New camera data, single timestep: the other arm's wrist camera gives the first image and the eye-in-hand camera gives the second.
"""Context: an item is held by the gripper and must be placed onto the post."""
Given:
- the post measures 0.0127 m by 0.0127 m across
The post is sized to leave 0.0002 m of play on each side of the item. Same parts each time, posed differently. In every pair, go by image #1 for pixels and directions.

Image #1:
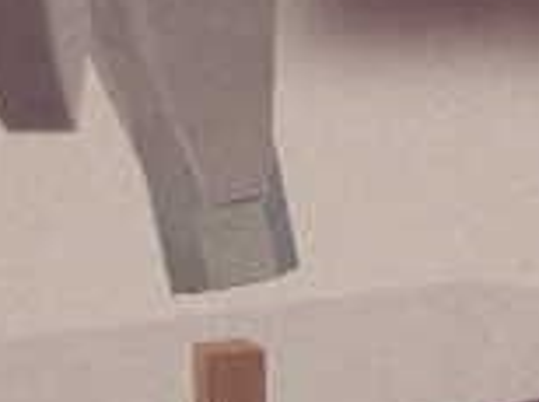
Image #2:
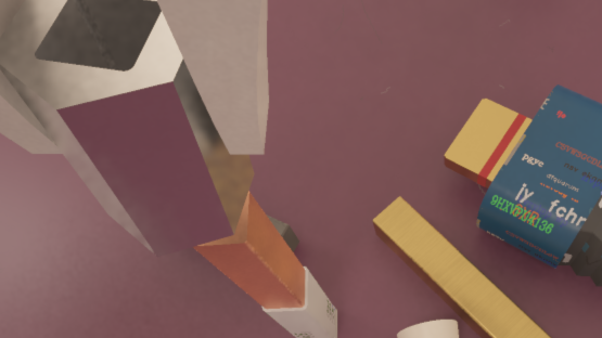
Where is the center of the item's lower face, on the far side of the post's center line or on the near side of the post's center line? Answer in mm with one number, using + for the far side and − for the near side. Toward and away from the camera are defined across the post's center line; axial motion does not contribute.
-0.8

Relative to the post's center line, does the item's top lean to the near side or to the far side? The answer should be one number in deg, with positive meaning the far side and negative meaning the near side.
+4.5
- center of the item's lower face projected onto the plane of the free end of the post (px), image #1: (237, 347)

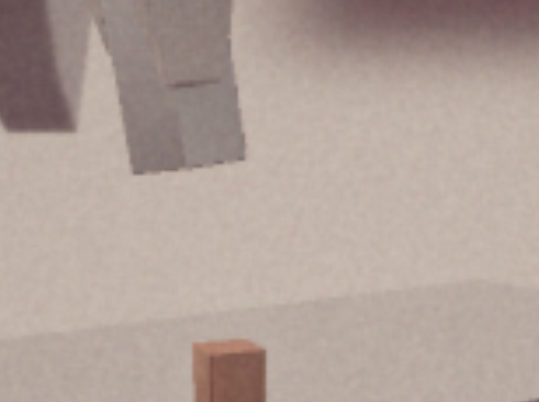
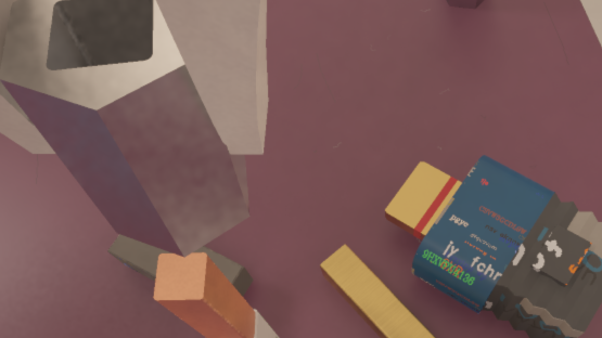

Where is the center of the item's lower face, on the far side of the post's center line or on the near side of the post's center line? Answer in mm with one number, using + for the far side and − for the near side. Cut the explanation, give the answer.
+12.9
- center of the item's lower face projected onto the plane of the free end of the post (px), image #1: (197, 334)

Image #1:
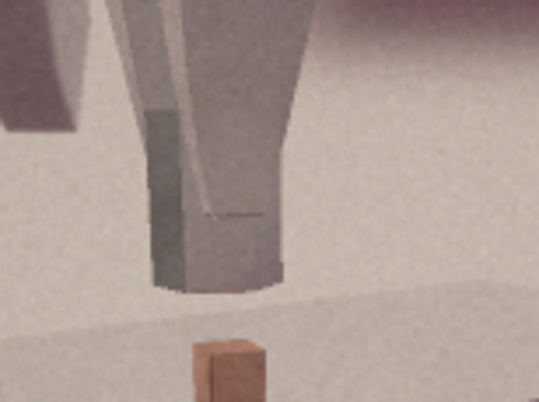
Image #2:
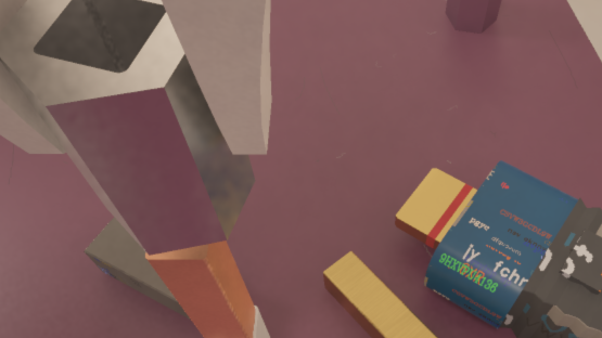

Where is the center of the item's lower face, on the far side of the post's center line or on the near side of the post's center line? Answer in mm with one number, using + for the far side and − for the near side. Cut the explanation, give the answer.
+3.9

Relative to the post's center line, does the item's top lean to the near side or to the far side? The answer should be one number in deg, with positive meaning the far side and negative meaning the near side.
+0.2
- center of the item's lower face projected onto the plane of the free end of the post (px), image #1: (219, 342)

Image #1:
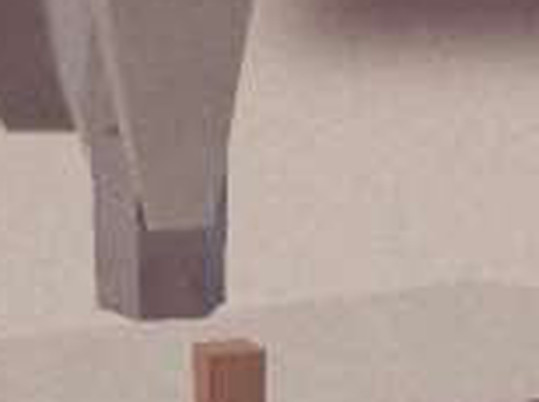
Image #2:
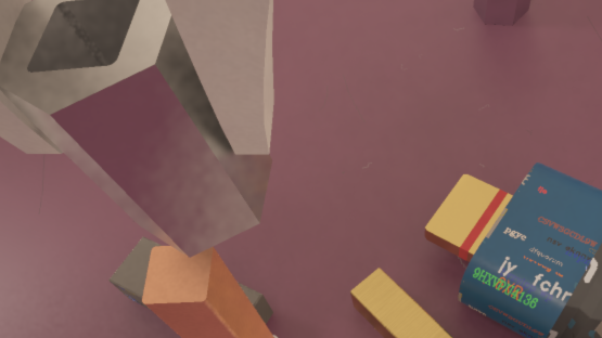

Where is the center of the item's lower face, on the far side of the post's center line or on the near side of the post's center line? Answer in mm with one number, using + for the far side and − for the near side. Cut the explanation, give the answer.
+3.4

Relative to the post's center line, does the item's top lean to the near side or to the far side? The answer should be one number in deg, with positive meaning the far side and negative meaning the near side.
-5.2
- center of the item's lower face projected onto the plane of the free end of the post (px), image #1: (164, 344)

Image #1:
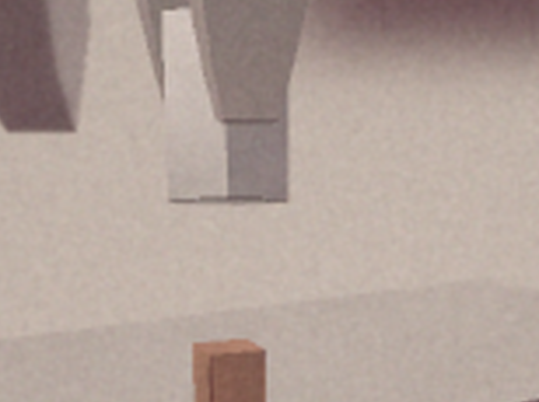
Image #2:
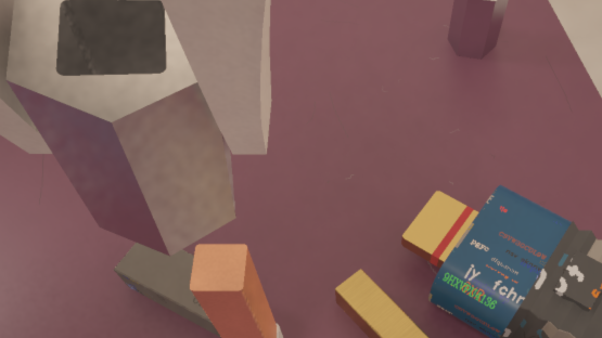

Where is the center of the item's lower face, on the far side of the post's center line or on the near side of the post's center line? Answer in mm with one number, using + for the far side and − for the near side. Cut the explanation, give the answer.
-2.1

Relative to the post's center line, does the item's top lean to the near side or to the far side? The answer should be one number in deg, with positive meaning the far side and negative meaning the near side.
+7.5
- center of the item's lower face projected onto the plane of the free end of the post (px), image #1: (233, 348)
